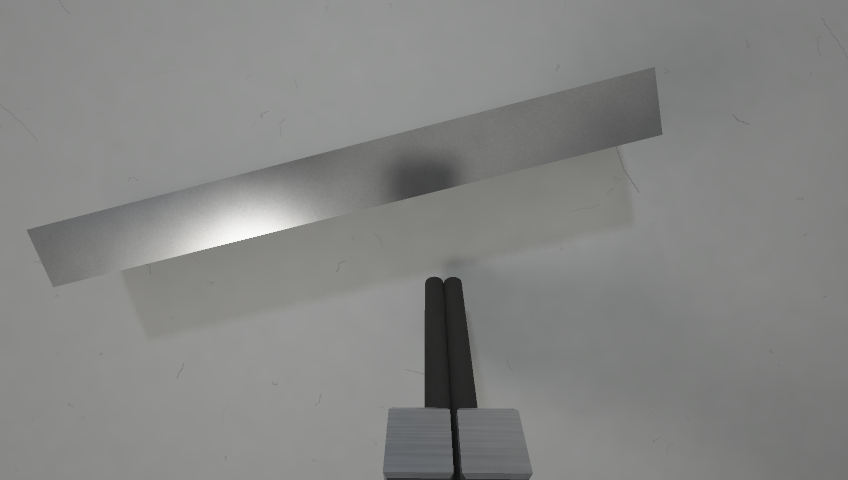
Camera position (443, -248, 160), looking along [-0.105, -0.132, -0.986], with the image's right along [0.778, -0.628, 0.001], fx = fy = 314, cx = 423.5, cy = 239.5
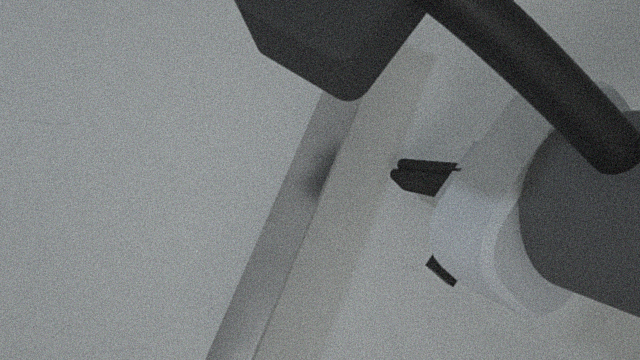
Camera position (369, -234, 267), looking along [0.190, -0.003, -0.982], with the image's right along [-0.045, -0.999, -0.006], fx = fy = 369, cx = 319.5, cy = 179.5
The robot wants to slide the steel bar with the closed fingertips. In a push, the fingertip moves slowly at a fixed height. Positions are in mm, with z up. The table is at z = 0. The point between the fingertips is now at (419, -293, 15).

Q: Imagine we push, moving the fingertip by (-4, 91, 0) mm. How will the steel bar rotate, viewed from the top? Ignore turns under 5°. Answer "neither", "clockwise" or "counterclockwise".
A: neither
